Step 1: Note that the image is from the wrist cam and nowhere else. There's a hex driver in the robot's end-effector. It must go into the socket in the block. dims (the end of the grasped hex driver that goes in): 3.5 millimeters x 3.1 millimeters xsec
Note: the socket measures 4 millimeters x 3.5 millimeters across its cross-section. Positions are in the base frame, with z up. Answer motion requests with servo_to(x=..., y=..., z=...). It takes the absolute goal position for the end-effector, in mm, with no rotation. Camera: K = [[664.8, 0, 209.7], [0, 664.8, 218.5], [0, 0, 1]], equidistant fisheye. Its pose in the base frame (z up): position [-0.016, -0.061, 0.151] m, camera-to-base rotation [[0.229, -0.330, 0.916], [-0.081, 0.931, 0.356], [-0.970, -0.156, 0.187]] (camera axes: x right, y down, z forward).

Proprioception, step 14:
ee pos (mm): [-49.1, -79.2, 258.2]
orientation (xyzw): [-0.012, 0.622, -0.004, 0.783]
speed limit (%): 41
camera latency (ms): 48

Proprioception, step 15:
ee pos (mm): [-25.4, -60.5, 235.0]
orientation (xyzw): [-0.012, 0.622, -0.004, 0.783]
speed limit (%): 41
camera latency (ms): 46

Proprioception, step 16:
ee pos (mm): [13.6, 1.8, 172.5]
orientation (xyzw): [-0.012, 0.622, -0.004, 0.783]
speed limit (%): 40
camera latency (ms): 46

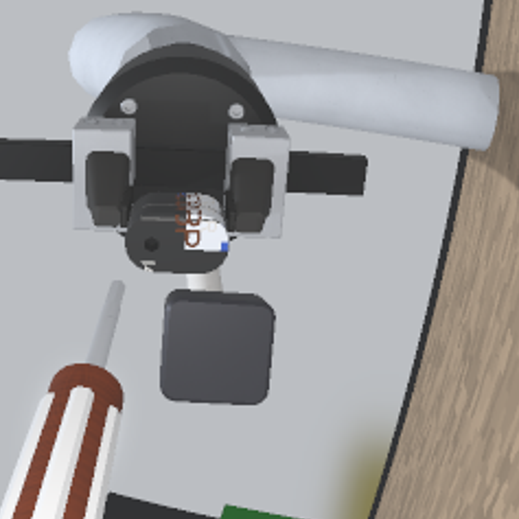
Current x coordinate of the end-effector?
13.6 mm
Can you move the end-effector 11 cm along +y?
servo_to(x=13.6, y=111.8, z=172.5)
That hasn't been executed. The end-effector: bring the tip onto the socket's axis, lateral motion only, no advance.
servo_to(x=15.1, y=3.1, z=167.0)
